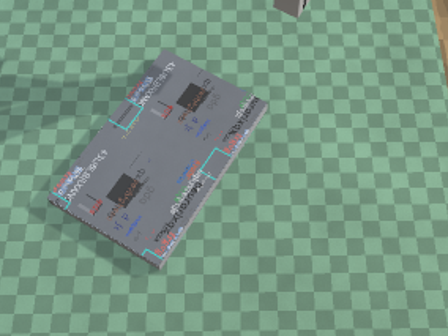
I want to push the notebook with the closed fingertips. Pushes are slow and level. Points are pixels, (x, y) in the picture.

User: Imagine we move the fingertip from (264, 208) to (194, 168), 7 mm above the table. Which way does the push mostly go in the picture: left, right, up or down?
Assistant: left

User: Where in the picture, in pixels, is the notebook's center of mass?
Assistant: (162, 151)

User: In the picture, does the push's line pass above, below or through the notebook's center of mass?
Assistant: Through it

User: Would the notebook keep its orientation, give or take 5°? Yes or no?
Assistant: Yes
